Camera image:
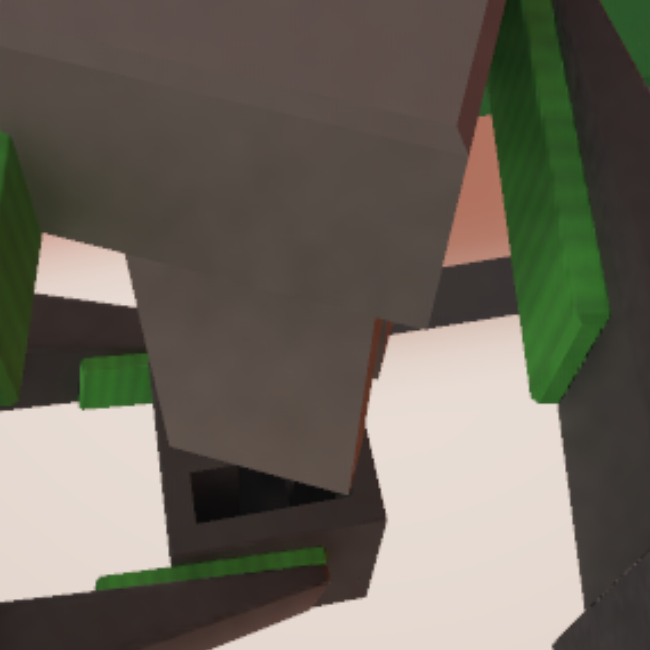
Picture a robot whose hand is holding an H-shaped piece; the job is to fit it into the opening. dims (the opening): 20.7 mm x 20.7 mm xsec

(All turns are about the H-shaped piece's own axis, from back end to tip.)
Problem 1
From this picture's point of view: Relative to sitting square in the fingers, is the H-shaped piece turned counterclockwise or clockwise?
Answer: Clockwise
